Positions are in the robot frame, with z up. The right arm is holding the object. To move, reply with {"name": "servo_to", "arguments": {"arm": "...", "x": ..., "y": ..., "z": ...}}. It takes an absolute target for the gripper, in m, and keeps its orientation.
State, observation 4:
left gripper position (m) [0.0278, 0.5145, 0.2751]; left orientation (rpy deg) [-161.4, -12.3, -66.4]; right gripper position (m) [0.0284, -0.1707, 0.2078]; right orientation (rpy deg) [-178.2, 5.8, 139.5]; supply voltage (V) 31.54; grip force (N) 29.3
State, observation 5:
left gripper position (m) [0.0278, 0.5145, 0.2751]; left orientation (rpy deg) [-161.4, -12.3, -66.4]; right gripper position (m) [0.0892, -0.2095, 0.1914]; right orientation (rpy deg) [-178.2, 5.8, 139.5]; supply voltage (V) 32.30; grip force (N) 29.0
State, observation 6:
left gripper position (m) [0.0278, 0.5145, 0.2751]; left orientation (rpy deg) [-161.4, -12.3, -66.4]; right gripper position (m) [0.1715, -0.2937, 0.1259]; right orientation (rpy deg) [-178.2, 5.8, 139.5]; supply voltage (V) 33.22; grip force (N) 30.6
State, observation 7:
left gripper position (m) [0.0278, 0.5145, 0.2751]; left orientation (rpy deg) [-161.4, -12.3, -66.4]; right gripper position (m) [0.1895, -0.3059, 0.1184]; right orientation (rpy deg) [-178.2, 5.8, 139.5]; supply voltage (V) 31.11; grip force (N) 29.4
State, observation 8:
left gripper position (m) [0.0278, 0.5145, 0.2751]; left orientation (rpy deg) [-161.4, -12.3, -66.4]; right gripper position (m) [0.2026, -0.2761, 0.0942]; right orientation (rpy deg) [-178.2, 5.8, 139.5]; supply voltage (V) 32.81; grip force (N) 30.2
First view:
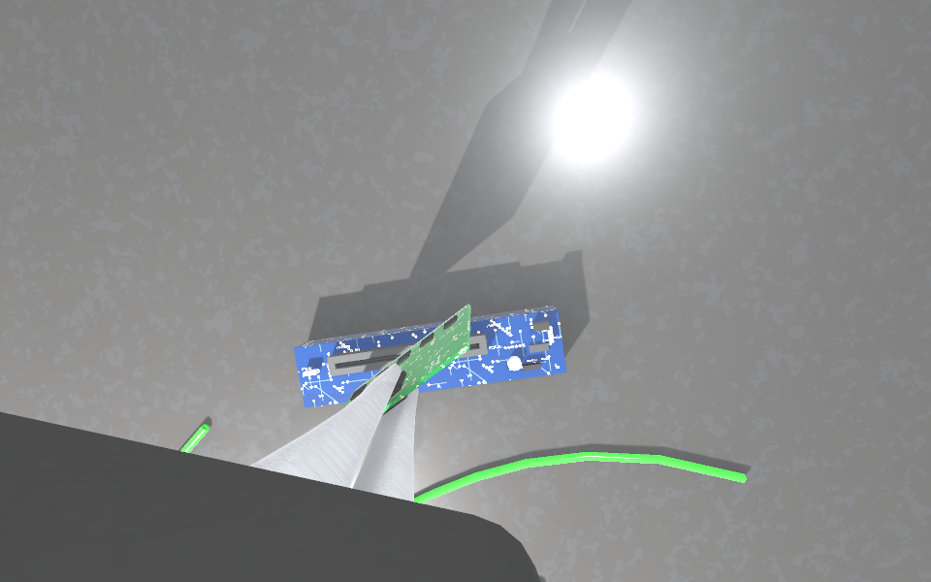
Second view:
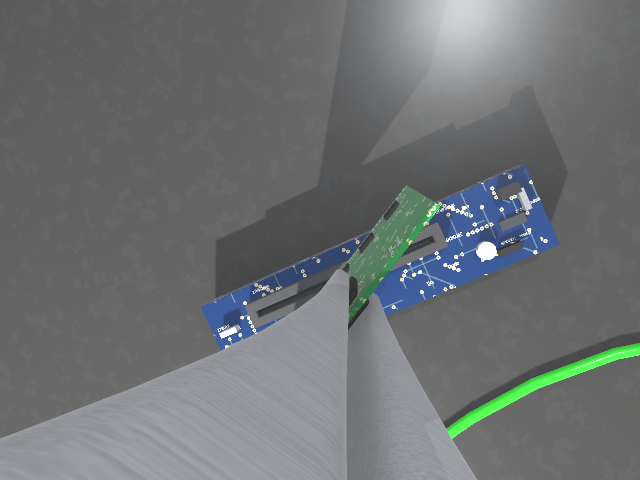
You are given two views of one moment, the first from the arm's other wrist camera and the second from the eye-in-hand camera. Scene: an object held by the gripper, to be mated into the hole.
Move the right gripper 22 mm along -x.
{"name": "servo_to", "arguments": {"arm": "right", "x": 0.1806, "y": -0.2761, "z": 0.0942}}
